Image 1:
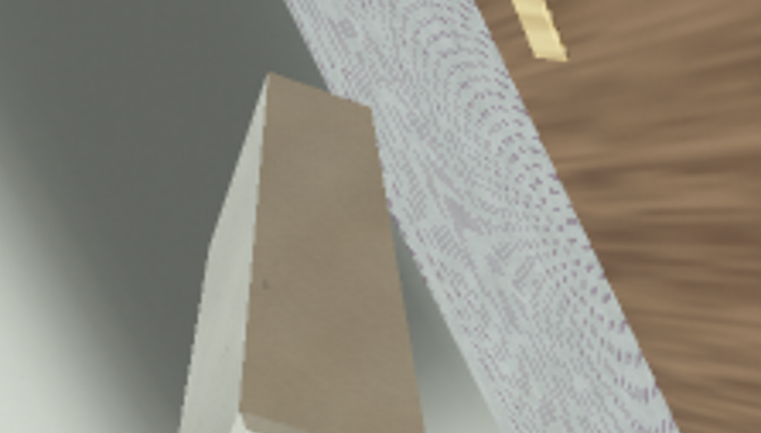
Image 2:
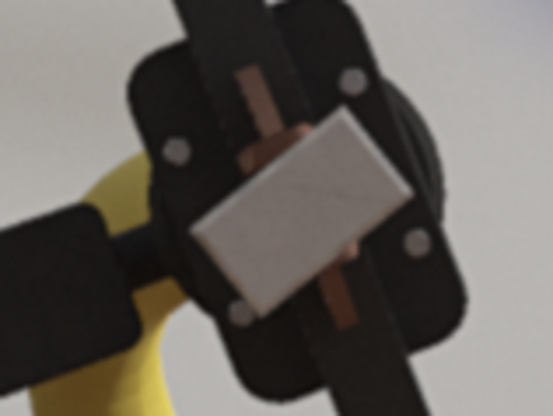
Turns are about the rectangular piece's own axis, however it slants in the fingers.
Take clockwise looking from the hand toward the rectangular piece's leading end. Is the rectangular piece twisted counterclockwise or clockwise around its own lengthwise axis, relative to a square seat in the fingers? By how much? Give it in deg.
clockwise, 17 degrees
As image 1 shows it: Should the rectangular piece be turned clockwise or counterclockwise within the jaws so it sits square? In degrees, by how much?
counterclockwise, 17 degrees
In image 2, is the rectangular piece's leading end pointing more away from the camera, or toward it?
toward
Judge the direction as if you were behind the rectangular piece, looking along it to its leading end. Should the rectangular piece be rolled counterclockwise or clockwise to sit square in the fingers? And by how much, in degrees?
counterclockwise, 17 degrees
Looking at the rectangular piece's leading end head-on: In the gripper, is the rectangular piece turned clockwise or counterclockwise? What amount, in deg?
counterclockwise, 17 degrees
